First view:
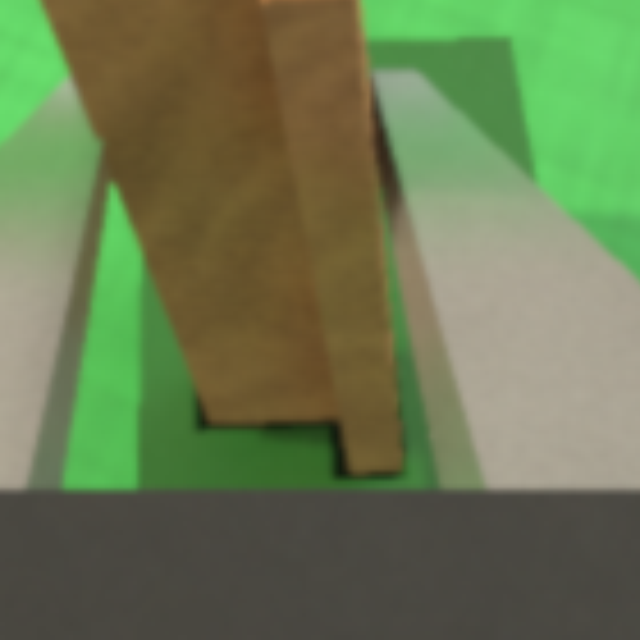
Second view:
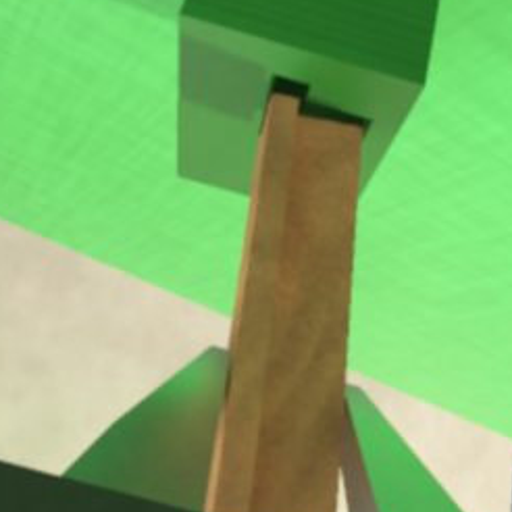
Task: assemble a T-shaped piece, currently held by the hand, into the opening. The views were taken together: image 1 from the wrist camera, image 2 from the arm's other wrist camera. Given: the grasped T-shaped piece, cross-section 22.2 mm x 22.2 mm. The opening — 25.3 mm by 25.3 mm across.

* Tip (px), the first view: (303, 378)
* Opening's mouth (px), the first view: (295, 370)
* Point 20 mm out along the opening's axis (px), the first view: (301, 307)
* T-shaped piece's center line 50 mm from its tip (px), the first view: (259, 194)
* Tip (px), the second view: (311, 127)
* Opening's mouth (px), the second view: (315, 121)
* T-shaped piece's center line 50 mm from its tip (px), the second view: (288, 332)
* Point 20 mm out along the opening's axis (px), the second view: (297, 191)
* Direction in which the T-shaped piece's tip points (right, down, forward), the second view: [0.11, -0.90, 0.43]
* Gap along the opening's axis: 0.004 m
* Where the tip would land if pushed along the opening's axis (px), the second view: (314, 115)
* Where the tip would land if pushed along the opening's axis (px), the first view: (302, 388)
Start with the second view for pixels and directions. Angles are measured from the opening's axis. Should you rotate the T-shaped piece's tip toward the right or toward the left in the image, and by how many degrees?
Toward the right, 7°
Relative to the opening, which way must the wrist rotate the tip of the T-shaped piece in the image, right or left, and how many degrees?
Right, 7 degrees
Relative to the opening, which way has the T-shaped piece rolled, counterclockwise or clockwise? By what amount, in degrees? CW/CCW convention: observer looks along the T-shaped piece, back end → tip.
Clockwise, 1 deg
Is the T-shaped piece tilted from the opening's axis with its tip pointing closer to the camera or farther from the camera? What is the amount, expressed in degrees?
0 deg
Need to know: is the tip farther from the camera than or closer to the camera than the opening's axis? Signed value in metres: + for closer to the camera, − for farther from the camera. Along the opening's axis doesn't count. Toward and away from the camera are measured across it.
0.002
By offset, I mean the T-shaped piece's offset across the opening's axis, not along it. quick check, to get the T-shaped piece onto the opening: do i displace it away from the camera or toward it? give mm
away from the camera, 2 mm
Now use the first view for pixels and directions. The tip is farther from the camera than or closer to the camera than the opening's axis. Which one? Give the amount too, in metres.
Closer, 0.002 m
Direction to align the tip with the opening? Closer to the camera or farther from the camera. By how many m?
Farther, 0.002 m
